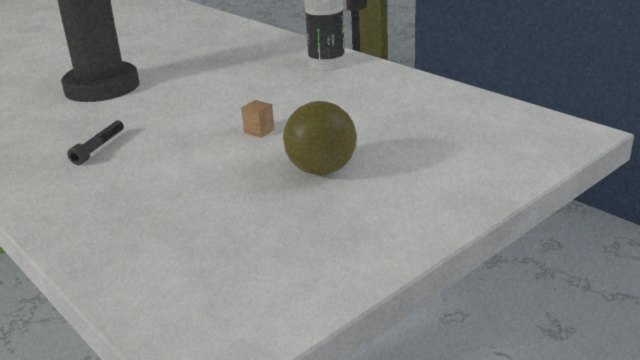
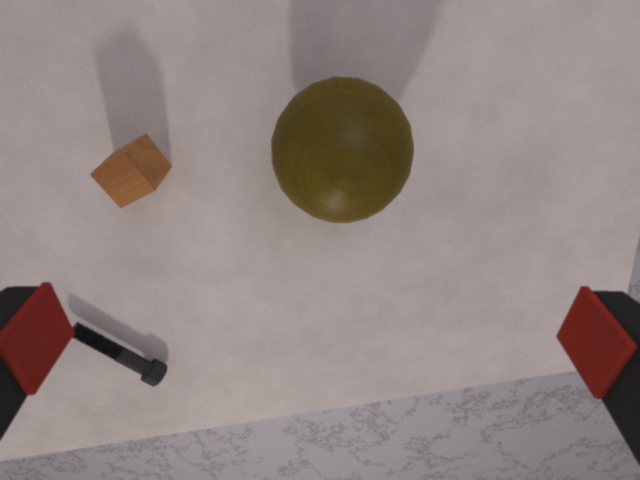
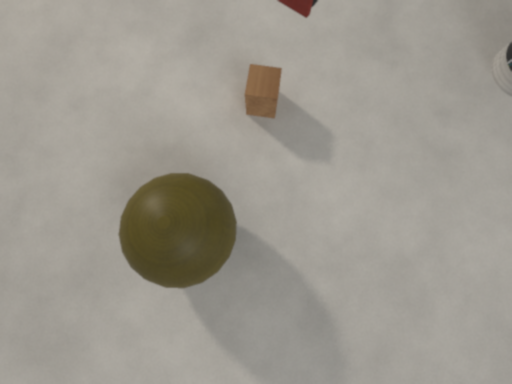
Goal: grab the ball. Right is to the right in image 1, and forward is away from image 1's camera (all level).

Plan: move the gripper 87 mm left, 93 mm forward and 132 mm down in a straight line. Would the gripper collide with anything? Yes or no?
No
